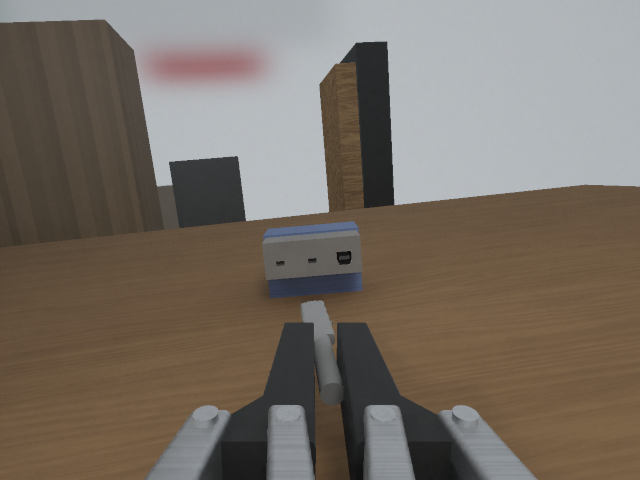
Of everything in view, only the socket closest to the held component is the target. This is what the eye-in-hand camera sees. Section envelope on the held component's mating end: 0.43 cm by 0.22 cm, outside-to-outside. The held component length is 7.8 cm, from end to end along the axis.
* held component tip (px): (311, 303)
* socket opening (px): (312, 260)
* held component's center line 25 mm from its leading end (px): (316, 321)
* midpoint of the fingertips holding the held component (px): (325, 347)
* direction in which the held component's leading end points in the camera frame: [-0.07, -0.14, 0.99]

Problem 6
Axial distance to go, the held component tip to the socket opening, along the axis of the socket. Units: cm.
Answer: Hard to tell from nearly end-on: about 5.30 to 7.60 cm. A side view would settle it.
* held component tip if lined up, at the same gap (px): (312, 290)
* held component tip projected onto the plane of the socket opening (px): (311, 270)

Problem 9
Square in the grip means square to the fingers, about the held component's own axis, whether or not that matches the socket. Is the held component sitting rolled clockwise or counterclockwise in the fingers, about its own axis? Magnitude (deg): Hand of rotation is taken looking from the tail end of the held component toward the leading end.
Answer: Can't tell exactly from this view: probably between 11.0° clockwise and 23.0° counterclockwise. I'd look again from closer, or from another side.

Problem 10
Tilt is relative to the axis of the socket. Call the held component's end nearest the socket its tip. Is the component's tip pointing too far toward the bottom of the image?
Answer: Yes

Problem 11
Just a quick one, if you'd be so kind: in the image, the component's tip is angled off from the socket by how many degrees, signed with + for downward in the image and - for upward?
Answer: +3.8°

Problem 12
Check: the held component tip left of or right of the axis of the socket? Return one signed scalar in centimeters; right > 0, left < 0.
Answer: -0.03

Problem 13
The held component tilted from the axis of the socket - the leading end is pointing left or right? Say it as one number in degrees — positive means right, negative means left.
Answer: -3.8

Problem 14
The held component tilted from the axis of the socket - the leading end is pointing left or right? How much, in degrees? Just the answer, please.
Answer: 3.8° left

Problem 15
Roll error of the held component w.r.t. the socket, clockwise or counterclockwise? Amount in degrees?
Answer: Hard to tell from this view: probably between 7.0° clockwise and 27.0° counterclockwise. A closer look or another angle would help.

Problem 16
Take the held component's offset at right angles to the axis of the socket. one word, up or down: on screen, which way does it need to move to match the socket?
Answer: up
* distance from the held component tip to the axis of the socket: 0.62 cm
